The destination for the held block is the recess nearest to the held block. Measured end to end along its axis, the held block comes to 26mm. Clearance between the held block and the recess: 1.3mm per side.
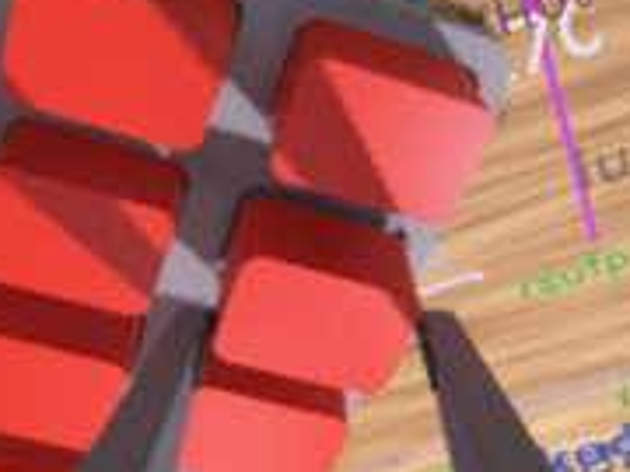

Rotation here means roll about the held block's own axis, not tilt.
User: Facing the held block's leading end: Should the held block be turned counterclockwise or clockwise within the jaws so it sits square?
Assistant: clockwise
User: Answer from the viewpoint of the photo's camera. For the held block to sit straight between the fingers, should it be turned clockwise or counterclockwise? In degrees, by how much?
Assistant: counterclockwise, 19°
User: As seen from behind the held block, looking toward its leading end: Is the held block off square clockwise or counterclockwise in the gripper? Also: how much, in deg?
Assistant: clockwise, 19°
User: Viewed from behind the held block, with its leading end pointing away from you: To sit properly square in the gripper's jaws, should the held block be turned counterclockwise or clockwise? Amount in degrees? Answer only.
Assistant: counterclockwise, 19°
